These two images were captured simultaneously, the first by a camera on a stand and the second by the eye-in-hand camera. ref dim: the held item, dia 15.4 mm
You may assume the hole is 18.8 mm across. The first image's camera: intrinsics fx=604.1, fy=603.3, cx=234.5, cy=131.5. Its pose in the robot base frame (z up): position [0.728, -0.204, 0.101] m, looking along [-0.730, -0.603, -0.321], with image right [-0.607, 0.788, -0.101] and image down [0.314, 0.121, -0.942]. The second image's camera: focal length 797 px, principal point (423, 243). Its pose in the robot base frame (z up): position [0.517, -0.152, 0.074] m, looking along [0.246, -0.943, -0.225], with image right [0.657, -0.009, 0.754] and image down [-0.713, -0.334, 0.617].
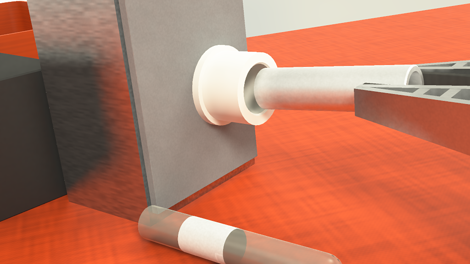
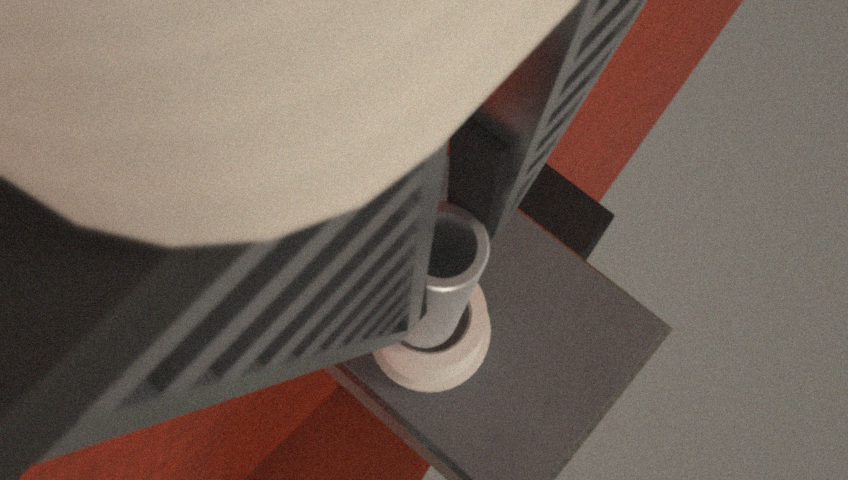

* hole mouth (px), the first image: (259, 89)
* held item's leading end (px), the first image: (266, 88)
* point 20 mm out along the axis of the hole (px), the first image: (305, 93)
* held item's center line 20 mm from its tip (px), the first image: (312, 88)
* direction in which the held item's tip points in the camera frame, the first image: [-0.78, -0.05, 0.63]
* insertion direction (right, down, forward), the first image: [-0.79, -0.12, 0.60]
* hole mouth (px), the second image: (429, 312)
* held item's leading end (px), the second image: (424, 315)
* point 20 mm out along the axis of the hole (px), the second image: (429, 288)
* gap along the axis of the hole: 1.9 mm
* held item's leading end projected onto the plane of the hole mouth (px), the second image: (425, 317)
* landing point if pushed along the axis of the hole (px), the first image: (262, 88)
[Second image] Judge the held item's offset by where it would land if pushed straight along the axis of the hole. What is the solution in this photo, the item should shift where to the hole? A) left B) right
B
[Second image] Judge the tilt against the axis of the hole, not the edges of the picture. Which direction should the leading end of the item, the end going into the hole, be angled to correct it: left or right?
right
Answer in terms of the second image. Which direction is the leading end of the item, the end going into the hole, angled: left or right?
left
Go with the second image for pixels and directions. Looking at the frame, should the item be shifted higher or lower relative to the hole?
Higher
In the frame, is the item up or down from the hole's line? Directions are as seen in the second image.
It's down from the line in the frame.
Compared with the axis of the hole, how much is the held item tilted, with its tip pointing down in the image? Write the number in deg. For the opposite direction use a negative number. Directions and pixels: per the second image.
-3
